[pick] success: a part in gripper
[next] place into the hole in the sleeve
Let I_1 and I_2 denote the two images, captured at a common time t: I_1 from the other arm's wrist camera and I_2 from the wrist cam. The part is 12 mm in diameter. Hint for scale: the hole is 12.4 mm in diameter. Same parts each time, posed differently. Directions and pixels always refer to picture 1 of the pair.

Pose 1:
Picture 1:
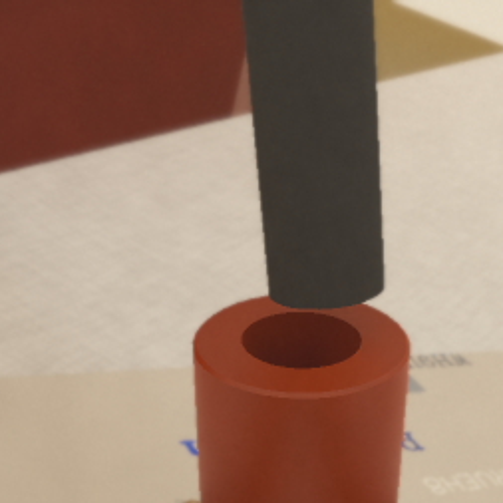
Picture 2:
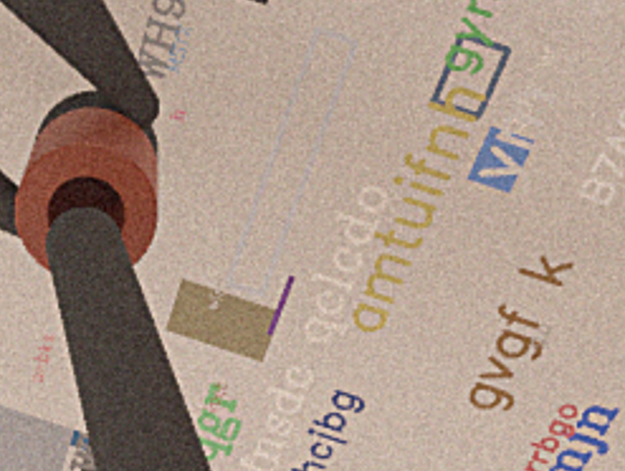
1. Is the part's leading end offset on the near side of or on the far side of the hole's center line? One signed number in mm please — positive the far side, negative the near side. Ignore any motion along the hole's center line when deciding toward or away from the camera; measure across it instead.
+2.3
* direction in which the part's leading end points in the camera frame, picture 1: [0.09, 0.88, 0.47]

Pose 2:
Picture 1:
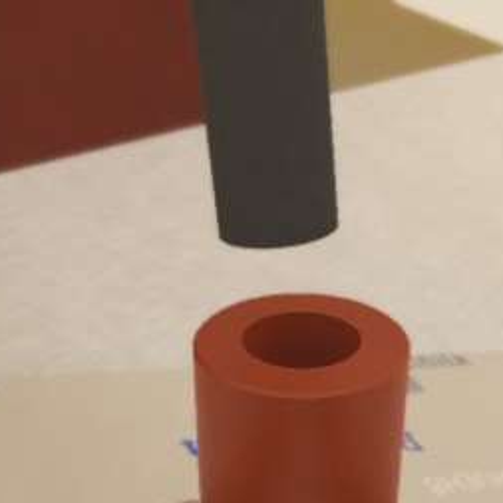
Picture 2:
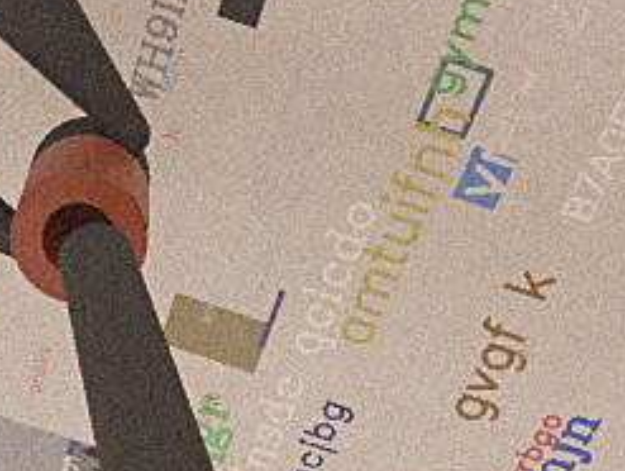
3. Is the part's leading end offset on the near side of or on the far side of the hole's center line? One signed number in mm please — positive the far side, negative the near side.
+2.3
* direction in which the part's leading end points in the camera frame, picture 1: [0.10, 0.86, 0.50]

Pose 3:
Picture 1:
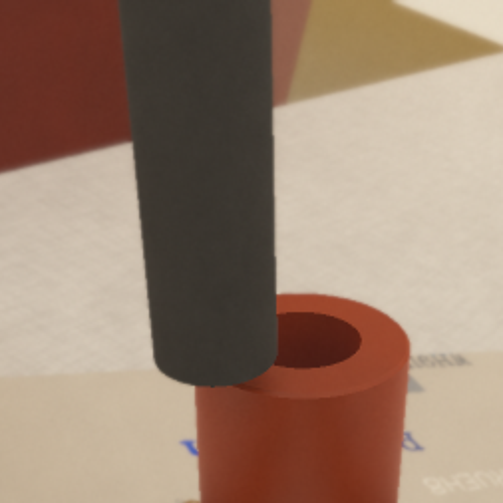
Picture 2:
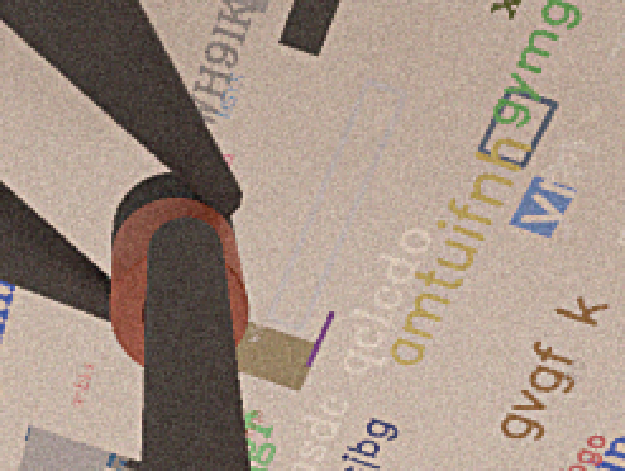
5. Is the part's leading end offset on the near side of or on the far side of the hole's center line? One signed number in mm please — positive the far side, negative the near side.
-7.3
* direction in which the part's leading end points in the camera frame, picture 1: [0.02, 0.78, 0.62]

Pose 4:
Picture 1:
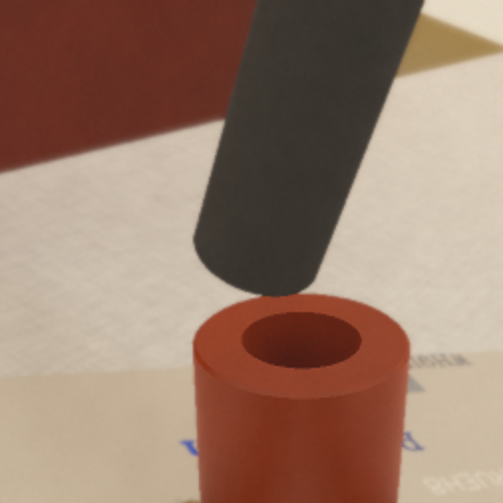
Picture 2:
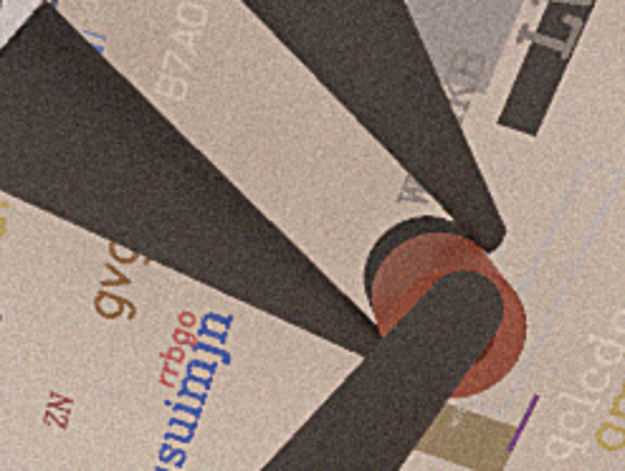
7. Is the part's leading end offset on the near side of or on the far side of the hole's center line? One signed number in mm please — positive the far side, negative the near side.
-6.6
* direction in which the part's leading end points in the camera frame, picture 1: [-0.26, 0.61, 0.74]

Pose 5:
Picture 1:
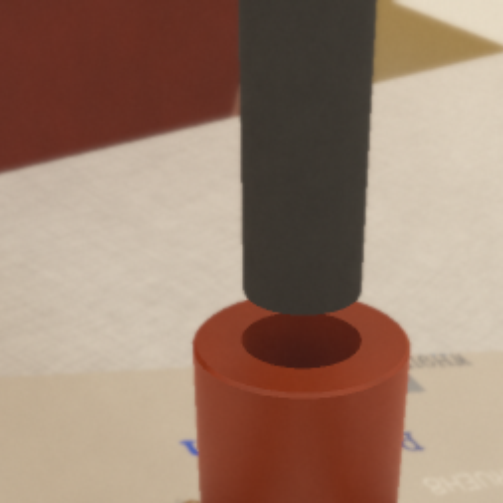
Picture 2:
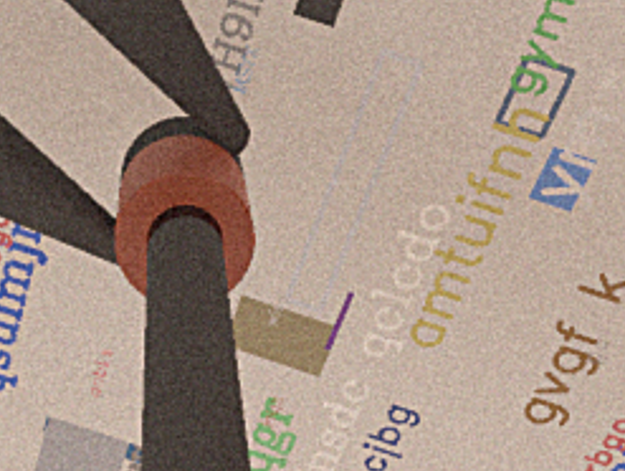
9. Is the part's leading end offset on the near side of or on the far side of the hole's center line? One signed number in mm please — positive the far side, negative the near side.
0.0
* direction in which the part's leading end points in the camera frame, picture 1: [0.00, 0.82, 0.58]
